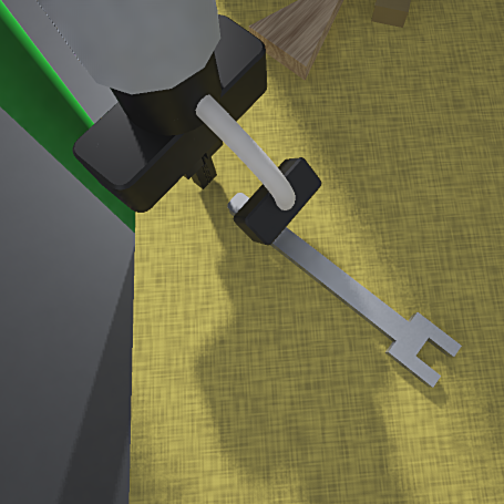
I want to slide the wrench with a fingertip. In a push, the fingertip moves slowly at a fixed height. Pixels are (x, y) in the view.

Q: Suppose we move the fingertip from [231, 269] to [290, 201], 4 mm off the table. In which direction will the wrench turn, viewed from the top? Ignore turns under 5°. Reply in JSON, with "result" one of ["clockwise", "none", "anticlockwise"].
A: {"result": "clockwise"}
